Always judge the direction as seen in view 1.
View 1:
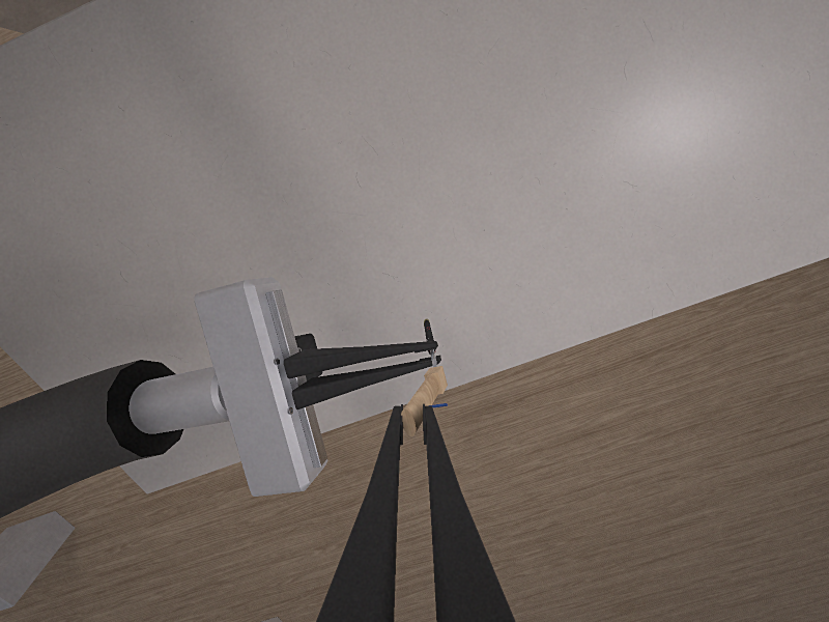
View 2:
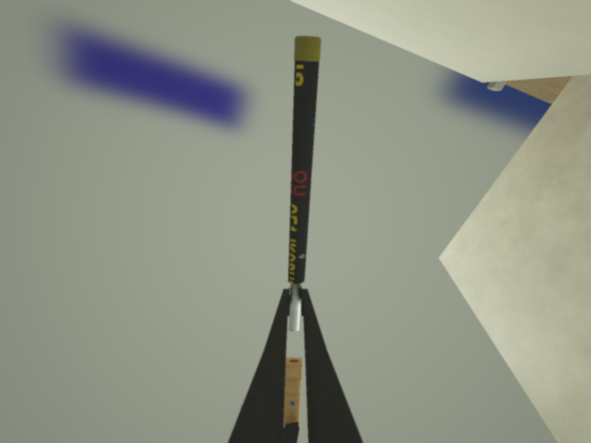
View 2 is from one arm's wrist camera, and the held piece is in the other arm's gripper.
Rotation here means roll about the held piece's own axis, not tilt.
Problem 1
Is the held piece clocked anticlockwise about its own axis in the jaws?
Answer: yes
